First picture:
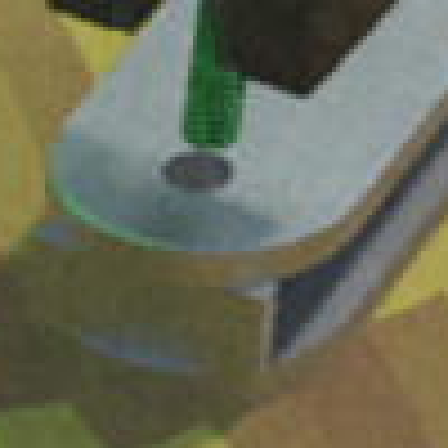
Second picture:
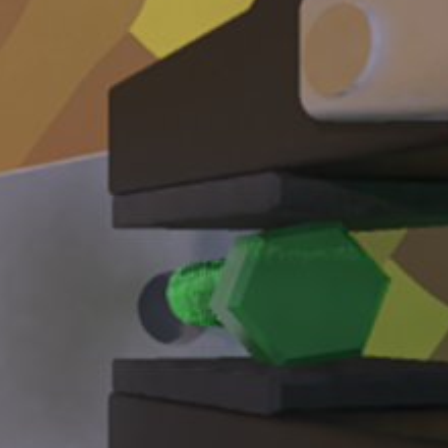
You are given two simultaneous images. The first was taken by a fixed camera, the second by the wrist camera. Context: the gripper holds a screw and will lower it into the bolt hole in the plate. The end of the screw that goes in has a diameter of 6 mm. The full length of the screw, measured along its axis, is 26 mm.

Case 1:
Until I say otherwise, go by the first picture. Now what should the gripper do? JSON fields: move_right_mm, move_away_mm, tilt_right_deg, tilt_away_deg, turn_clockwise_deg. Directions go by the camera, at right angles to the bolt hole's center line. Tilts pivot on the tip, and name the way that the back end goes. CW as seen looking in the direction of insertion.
{"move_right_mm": -0.8, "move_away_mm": 1.0, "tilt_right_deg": -3, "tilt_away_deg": -8, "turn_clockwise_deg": 0}
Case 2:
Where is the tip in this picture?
[209, 138]
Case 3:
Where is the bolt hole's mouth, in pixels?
[198, 171]
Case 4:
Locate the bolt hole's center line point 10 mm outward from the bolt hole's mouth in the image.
[205, 87]
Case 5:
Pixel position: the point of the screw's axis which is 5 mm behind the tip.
[215, 93]
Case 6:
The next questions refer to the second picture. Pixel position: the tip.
[199, 293]
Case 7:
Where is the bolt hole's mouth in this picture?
[175, 308]
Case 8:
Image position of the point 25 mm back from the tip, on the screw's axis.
[303, 293]
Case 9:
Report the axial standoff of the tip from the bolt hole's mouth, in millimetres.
4.6 mm
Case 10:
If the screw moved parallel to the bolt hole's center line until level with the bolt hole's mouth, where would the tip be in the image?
[178, 295]
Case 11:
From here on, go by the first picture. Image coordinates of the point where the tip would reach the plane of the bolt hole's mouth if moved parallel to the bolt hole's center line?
[205, 176]
